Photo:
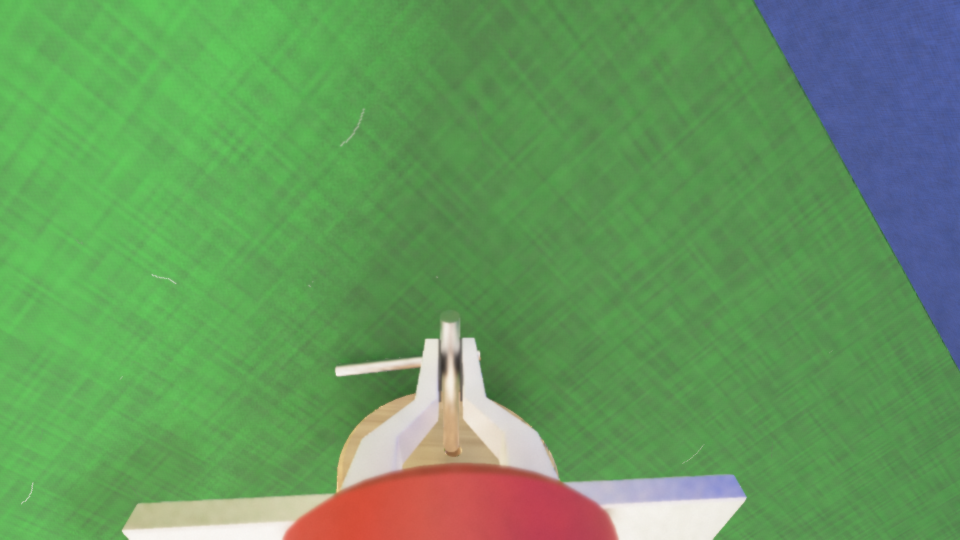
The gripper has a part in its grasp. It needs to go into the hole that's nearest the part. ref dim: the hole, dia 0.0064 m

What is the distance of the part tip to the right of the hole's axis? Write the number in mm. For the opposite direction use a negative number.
-1.0

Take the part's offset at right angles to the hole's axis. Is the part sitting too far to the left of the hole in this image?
Yes

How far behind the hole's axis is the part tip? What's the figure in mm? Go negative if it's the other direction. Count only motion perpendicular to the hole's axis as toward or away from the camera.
-4.4

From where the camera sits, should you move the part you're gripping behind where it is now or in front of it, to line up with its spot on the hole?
Behind

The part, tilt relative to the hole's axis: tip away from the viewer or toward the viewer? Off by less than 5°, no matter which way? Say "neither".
away

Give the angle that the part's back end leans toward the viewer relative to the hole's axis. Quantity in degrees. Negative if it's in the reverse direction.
15

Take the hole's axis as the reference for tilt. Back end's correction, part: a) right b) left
a

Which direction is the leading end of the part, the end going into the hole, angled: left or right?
right

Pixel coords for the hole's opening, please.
(453, 449)

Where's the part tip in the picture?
(451, 445)

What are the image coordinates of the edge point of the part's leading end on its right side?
(458, 445)

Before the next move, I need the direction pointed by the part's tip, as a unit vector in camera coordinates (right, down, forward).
[-0.04, 0.81, 0.58]

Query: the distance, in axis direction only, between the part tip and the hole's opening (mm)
6.6 mm

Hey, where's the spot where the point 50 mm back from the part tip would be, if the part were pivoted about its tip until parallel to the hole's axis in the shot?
(469, 335)

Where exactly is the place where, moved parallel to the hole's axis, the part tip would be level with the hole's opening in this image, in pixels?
(449, 457)

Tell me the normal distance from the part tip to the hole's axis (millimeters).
4.5 mm
